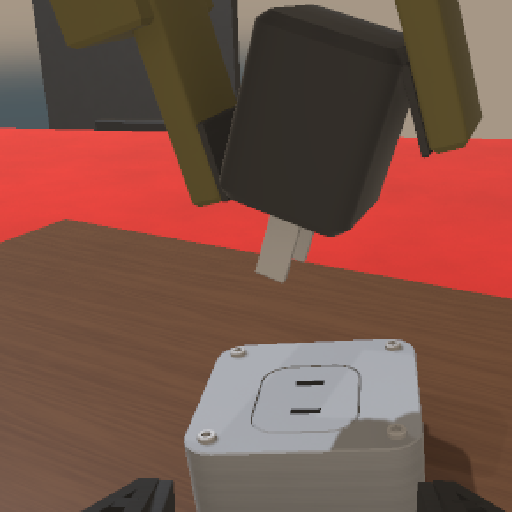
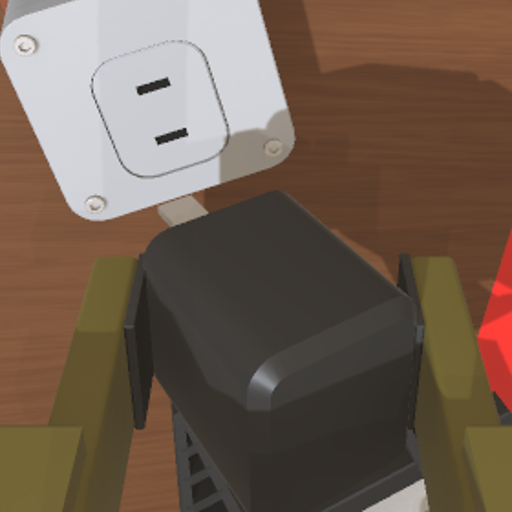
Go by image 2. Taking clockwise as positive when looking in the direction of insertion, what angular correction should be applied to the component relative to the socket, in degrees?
-14°

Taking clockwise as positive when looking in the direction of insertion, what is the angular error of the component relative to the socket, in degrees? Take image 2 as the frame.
14°

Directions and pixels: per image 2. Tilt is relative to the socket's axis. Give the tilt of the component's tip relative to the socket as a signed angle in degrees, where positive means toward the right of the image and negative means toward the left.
-21°

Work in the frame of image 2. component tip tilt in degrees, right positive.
-21

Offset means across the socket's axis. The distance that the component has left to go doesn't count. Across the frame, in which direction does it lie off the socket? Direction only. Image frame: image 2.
left

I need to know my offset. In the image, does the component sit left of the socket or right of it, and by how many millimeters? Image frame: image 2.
Left of it, 1 mm

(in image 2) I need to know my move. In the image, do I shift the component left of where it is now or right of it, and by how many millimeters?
Right of it, 1 mm

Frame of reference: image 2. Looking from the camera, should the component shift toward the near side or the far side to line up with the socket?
Near side

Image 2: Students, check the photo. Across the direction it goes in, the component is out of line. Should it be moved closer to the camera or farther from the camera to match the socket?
Closer

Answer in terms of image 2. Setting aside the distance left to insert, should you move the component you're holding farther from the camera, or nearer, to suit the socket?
Nearer
